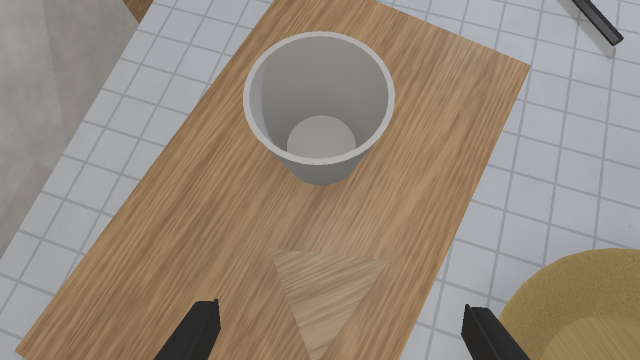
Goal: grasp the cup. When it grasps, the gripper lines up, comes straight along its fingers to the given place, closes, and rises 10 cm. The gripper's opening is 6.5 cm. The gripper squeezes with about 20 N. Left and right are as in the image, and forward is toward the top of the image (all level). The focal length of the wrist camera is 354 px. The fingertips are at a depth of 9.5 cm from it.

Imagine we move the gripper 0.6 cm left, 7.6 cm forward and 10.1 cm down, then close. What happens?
A finger catches its edge, and pushes it aside.

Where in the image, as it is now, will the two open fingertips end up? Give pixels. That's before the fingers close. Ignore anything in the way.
[270, 171] and [377, 172]

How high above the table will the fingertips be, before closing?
4.8 cm
